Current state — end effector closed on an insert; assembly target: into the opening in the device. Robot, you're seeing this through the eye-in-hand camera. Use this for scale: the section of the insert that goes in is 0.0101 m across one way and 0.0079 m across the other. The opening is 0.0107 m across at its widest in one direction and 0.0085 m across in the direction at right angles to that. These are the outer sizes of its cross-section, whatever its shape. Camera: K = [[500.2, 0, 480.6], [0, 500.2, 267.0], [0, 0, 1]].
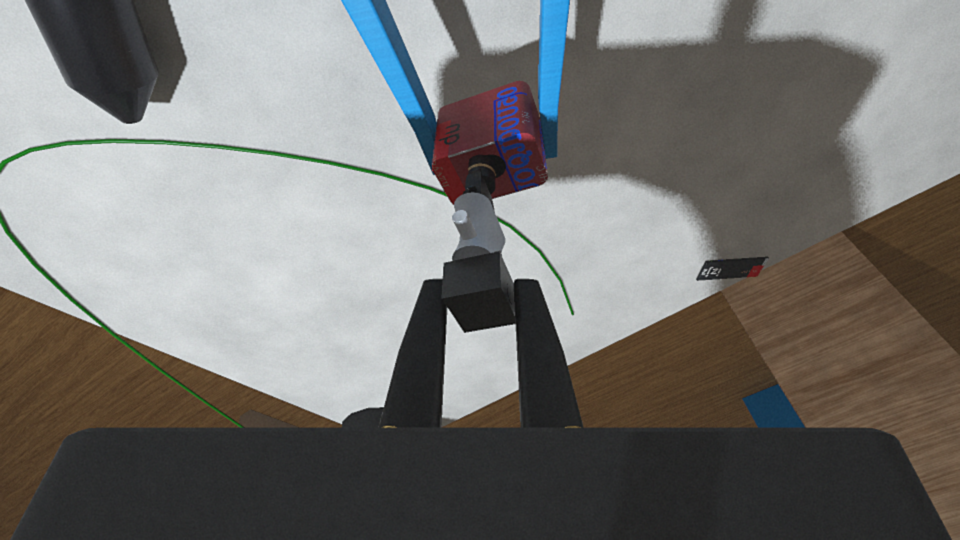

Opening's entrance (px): (490, 167)
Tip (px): (480, 165)
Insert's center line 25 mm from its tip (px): (480, 217)
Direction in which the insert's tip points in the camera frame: [-0.01, -0.78, 0.62]
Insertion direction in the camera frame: [0.01, -0.76, 0.65]
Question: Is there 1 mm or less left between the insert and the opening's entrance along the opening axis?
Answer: Yes
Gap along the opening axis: 0.3 mm
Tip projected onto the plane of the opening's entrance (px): (480, 165)
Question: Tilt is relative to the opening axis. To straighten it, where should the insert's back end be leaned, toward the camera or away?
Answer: It should be leaned toward the camera.
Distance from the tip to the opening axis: 3.6 mm
